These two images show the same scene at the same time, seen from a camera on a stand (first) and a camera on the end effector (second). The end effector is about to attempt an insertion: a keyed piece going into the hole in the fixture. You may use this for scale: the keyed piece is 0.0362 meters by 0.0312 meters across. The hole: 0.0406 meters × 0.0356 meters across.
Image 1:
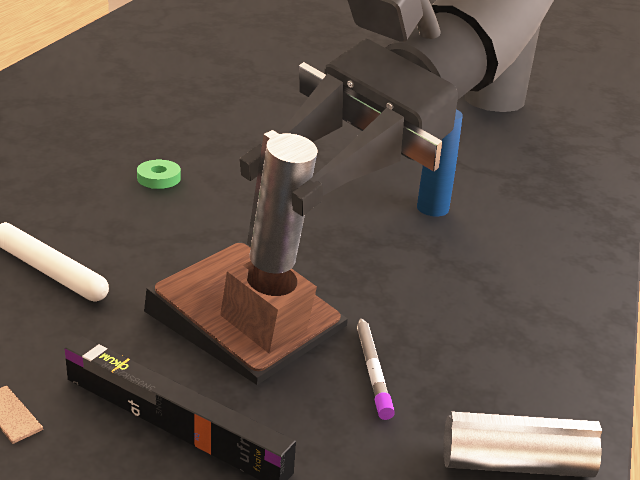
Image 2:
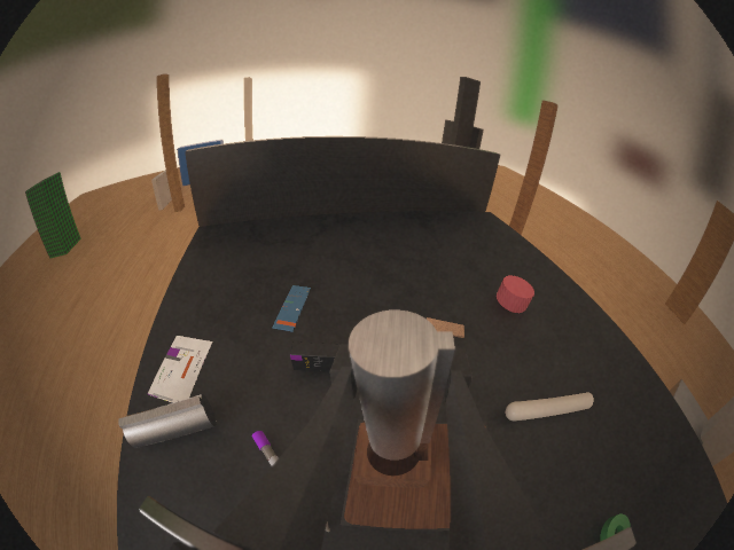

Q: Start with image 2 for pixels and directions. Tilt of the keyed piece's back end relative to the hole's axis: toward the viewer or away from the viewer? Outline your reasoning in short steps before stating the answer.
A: Leading end at (395, 436)
50 mm back along its center line: (394, 397)
If it were straight, that would be at (396, 401)
The difference has a component of 3.8 px away from the viewer
At about 1.92 px/mm, that's 3.8 / 1.92 = 2.0 mm
Its back end leans asin(2.0 / 50) = 2° that way, so its leading end points toward the viewer
Final answer: Away

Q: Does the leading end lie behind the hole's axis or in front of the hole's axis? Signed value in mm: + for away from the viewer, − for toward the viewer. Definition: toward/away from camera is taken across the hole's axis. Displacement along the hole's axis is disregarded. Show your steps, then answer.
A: Image 2: leading end at (395, 436), hole at (393, 451)
Image 1: leading end at (272, 257), hole at (272, 278)
Let g be the gap along the axis, d the offset away from image 2's camera, and s the offset to the right in image 2
s ≈ 0.2 mm
In image 2 it looks 9.2 mm out along the axis: 0.28 g + 0.96 d = 9.2
In image 1 it looks 14.0 mm out along the axis: 0.77 g - 0.51 d + 0.37 s = 14.0
Solving: g = 20.5 mm, d = 3.6 mm
Final answer: 3.6

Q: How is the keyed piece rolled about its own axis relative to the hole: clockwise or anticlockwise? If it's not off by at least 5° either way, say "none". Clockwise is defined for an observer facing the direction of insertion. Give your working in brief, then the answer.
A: Across its leading end, its midline runs from (365, 434) to (425, 437)
Matched to the hole, that would run from (365, 434) to (425, 437)
So it's rolled about 0°
Final answer: none
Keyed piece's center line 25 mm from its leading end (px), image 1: (277, 229)
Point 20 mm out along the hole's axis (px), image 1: (276, 256)
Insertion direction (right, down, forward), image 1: [-0.18, 0.79, 0.59]
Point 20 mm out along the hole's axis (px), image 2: (394, 442)
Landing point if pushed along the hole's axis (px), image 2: (394, 446)
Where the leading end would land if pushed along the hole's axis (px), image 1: (268, 280)
